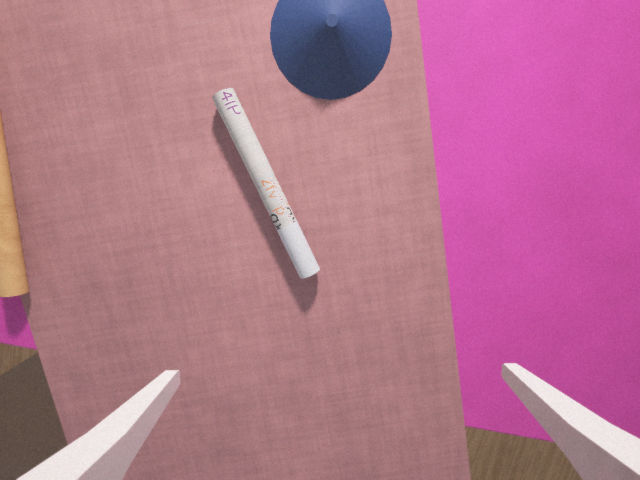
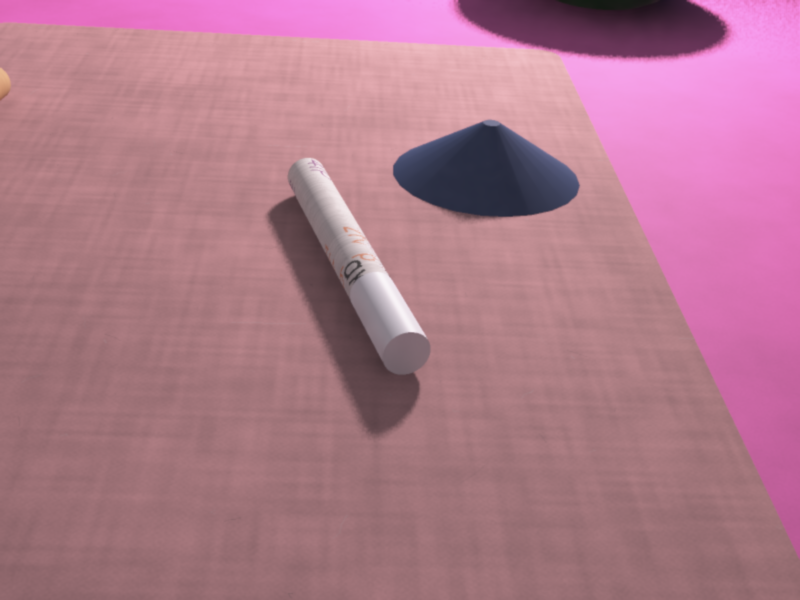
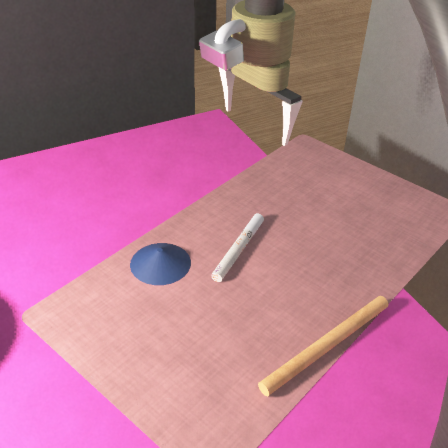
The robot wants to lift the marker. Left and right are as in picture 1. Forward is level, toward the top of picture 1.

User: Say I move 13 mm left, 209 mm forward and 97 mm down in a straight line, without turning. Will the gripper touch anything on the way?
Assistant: No.
